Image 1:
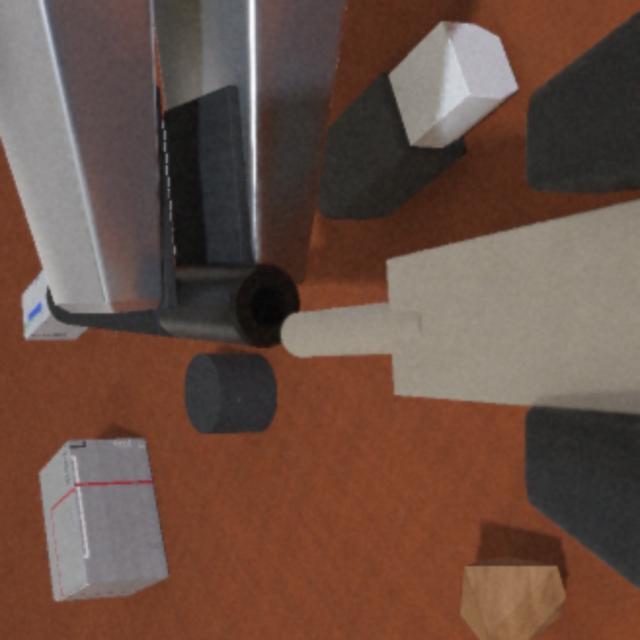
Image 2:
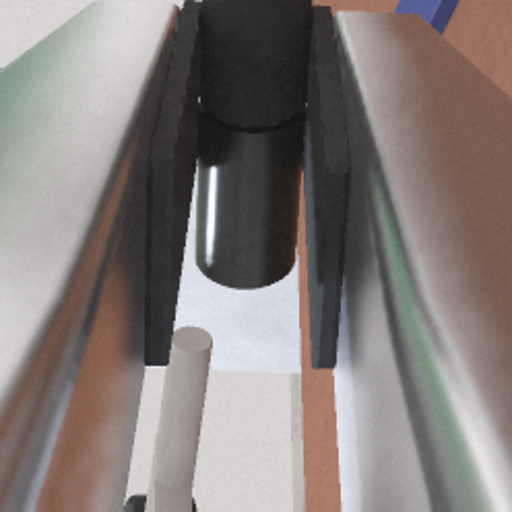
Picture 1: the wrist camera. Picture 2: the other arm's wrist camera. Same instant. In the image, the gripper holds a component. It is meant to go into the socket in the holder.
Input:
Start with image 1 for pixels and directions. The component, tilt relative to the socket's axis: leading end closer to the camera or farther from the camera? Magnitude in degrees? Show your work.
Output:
If it were straight, the component would be seen about 39° from end-on
It's seen about 34° from end-on
Its back end leans 39 - 34 = 5° closer to the camera, so its leading end points farther from the camera
So: 5° farther
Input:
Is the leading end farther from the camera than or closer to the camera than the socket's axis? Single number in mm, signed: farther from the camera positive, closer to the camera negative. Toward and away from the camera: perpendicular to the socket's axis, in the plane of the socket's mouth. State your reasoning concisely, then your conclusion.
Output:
Image 1: leading end at (299, 334), socket at (268, 306)
Image 2: leading end at (191, 338), socket at (245, 259)
Let g be the gap along the axis, d the offset away from image 1's camera, and s the offset downward in image 1
s ≈ 2.3 mm
In image 1 it looks 2.6 mm out along the axis: 0.61 g + 0.8 d - 0.02 s = 2.6
In image 2 it looks 6.4 mm out along the axis: 0.79 g - 0.09 d - 0.61 s = 6.4
Solving: g = 9.4 mm, d = -3.9 mm
So: -3.9
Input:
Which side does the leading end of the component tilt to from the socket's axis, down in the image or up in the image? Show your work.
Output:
Leading end at (299, 334)
20 mm back along its center line: (491, 320)
If it were straight, that would be at (516, 354)
The difference has a component of 32.8 px up in the image
At about 16.46 px/mm, that's 32.8 / 16.46 = 2.0 mm
Its back end leans asin(2.0 / 20) = 6° that way, so its leading end points down in the image
So: down
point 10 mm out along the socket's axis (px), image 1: (344, 309)
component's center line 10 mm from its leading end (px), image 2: (177, 441)
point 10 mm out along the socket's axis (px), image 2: (240, 360)
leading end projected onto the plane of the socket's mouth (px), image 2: (194, 244)
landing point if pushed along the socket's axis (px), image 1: (231, 328)
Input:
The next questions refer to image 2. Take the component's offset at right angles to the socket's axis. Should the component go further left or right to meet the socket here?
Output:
right
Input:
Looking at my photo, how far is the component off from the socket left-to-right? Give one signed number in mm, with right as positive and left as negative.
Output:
-4.1 mm
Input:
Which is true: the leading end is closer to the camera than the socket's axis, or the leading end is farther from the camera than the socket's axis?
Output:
farther
